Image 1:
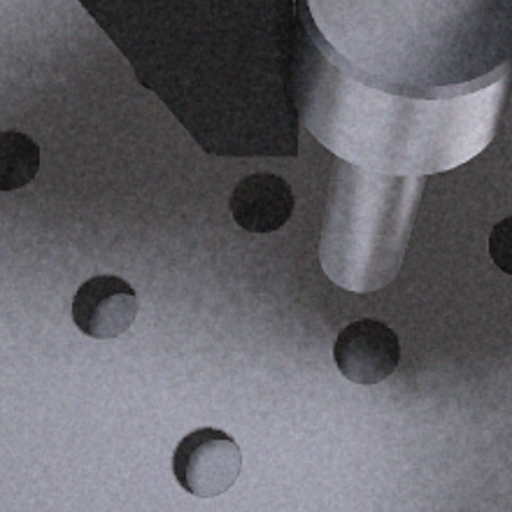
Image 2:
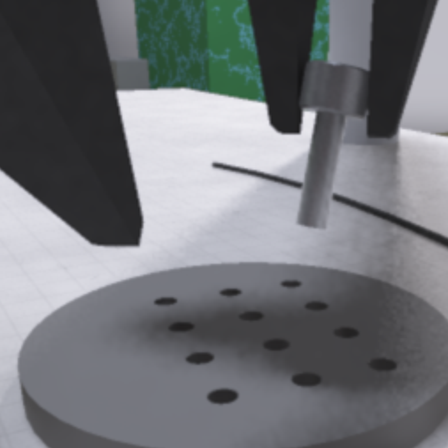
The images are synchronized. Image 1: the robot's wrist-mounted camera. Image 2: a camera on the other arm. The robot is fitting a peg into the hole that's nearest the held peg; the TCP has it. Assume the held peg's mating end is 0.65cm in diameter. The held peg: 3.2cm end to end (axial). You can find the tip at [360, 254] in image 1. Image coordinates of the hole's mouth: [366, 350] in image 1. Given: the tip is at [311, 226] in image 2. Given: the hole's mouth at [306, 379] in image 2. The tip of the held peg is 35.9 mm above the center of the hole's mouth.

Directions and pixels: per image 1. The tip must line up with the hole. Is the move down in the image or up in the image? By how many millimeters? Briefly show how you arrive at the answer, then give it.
Tip at [360, 254], hole at [366, 350]
Gap along the axis ≈ 35.9 mm
Pushed straight in, it lands at [372, 347]
Its miss has a component of 2.8 px up in the image
Scale that way ≈ 9.57 px/mm
Offset = 2.8 / 9.57 = 0.3 mm
Answer: 0.3 mm down
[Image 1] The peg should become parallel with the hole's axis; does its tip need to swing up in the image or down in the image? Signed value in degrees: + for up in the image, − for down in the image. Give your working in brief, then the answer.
Tip at [360, 254]
30 mm back along its center line: [414, 16]
If it were straight, that would be at [342, 109]
The difference has a component of 99.4 px up in the image
At about 16.39 px/mm, that's 99.4 / 16.39 = 6.1 mm
Its upper end leans asin(6.1 / 30) = 12° that way, so its tip points down in the image
Answer: 12
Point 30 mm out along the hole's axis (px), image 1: [356, 277]
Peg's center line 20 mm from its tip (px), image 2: [328, 129]
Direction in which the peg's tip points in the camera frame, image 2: [-0.18, 0.97, 0.18]
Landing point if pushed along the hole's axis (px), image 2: [309, 378]
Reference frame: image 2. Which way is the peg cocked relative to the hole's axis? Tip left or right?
Left
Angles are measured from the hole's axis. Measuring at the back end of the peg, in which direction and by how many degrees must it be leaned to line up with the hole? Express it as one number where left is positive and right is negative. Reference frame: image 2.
+10°
